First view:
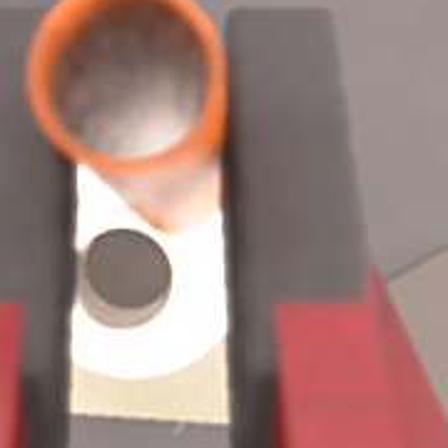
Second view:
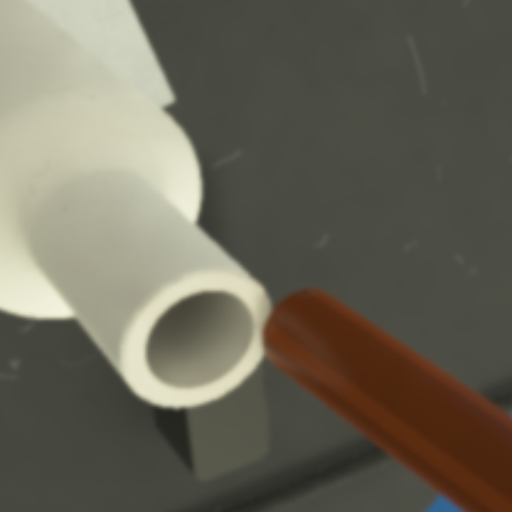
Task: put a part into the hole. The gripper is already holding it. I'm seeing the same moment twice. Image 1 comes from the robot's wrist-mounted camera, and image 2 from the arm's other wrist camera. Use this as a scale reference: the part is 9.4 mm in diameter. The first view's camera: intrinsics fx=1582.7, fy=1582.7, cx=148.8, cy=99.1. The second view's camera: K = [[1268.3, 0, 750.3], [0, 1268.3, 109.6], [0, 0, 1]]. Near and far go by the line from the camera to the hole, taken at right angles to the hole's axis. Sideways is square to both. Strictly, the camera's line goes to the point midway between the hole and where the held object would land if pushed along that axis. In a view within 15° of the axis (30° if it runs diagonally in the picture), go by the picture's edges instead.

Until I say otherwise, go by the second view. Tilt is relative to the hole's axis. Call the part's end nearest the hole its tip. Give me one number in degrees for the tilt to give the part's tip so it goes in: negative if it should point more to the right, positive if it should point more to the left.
-4°
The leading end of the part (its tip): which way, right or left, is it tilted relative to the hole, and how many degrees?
Left, 4°
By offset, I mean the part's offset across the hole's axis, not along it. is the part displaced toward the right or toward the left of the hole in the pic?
toward the right
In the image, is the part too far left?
No
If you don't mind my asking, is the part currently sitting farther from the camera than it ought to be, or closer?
farther
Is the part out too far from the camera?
Yes
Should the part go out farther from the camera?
No
